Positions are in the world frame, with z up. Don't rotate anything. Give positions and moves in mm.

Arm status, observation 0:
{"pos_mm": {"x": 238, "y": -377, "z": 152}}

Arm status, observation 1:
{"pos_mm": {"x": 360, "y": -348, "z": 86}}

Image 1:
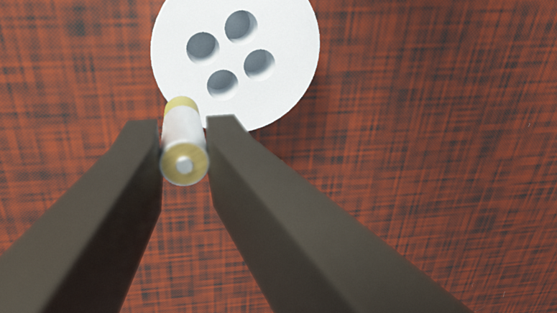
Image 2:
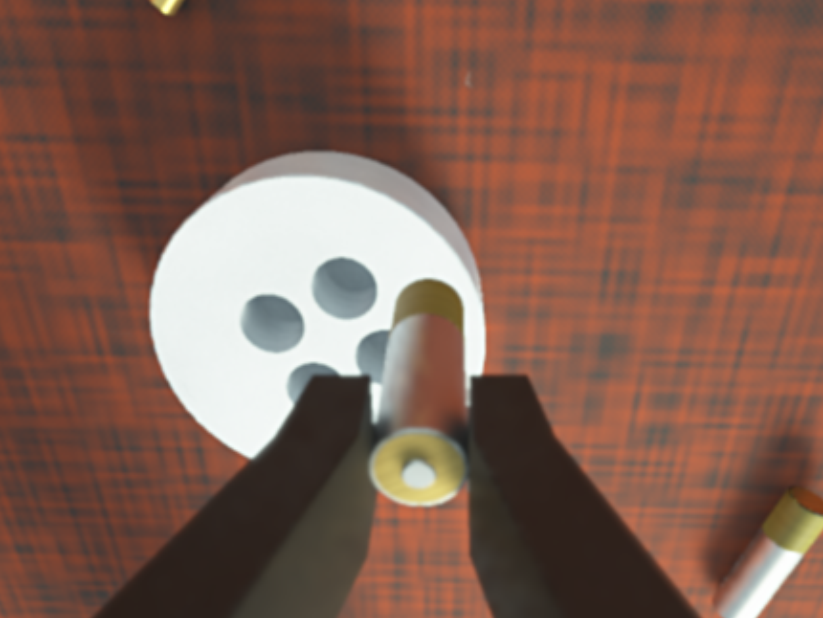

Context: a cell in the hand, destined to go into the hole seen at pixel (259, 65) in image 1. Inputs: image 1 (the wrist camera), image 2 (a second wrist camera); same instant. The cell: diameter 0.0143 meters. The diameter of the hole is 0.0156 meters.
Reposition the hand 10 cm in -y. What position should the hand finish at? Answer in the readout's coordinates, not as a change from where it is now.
{"x": 360, "y": -448, "z": 86}
